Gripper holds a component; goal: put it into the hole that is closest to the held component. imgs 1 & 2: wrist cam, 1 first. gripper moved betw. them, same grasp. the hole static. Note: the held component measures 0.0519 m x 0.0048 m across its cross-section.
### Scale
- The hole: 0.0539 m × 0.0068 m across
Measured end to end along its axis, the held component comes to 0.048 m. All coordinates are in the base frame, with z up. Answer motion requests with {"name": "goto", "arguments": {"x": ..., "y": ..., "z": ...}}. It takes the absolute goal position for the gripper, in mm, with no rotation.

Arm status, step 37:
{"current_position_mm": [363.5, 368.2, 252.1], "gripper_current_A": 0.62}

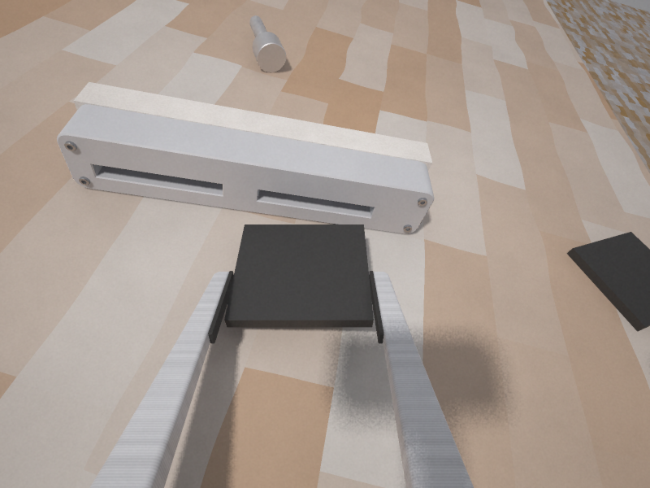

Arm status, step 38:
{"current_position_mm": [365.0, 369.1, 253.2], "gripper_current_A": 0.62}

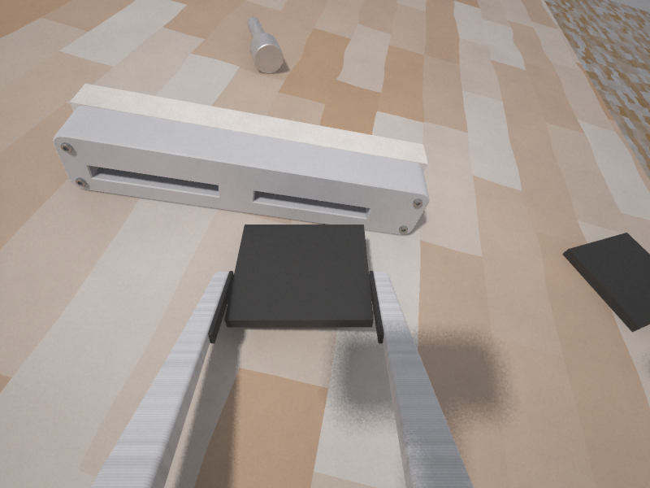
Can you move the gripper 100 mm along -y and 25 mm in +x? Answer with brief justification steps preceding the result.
Now at [365.0, 369.1, 253.2]
Move by [25.0, -100.0, 0.0]
x: 365.0 + 25.0 = 390.0
y: 369.1 - 100.0 = 269.1
z: 253.2 + 0.0 = 253.2
Final answer: {"name": "goto", "arguments": {"x": 390.0, "y": 269.1, "z": 253.2}}
